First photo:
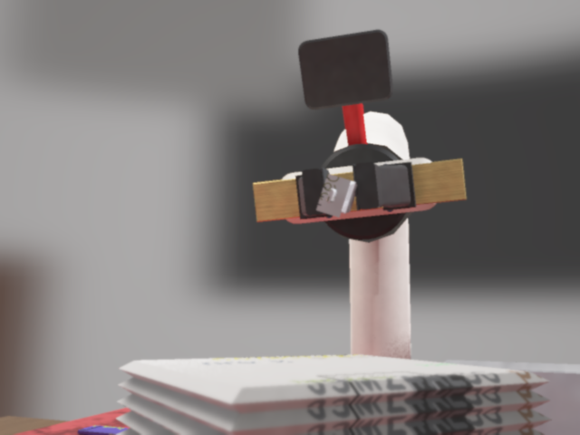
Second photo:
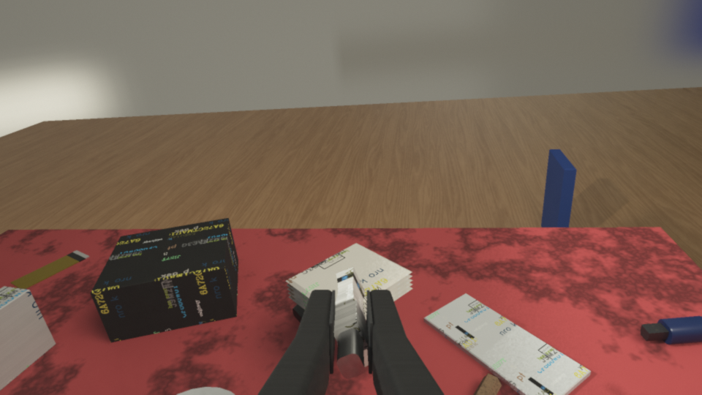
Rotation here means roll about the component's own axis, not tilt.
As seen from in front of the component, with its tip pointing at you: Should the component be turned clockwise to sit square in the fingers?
no
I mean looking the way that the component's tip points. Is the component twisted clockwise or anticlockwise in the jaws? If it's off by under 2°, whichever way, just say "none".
anticlockwise
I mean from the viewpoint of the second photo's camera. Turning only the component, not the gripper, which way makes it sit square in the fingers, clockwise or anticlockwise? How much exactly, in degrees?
clockwise, 24°
